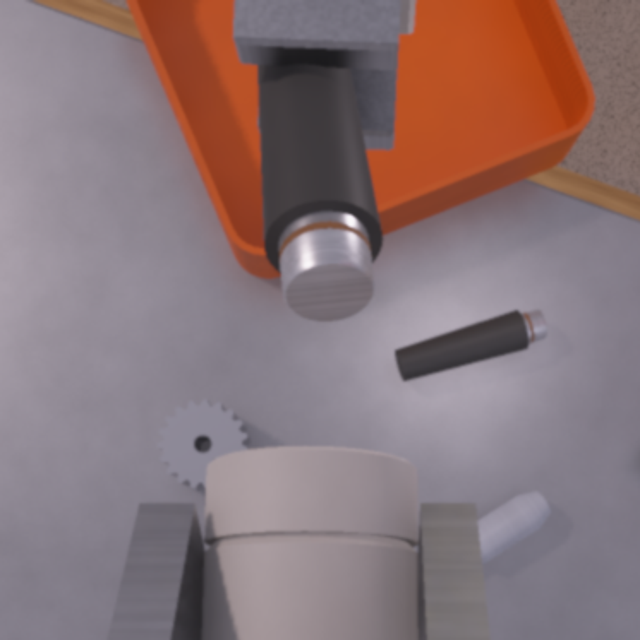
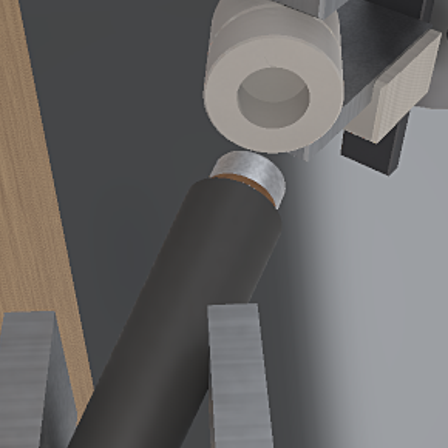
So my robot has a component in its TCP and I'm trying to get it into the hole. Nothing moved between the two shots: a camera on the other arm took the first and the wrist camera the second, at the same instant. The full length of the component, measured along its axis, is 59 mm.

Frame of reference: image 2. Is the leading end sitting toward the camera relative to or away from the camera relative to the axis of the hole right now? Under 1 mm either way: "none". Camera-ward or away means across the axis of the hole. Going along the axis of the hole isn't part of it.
Toward
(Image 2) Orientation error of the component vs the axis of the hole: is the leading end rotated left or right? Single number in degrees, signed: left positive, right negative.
-17
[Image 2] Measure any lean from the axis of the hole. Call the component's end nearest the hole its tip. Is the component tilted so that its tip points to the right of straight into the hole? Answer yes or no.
yes
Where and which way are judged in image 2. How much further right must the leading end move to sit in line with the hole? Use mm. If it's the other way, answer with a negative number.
3.3
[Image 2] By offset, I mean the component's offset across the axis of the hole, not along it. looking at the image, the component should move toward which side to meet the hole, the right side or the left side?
the right side
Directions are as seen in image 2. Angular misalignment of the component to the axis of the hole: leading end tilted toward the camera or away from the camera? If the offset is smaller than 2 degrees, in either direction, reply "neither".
Toward
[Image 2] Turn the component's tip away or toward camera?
away
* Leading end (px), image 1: (329, 293)
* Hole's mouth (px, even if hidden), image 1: (312, 468)
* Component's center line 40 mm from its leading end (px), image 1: (305, 85)
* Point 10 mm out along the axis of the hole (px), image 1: (313, 391)
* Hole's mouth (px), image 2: (273, 99)
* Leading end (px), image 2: (250, 177)
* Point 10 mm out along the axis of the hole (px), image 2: (272, 132)
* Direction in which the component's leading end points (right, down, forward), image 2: [0.35, -0.78, 0.51]
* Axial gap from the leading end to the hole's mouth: 24.2 mm
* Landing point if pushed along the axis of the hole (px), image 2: (255, 90)
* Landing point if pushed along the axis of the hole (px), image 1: (328, 473)
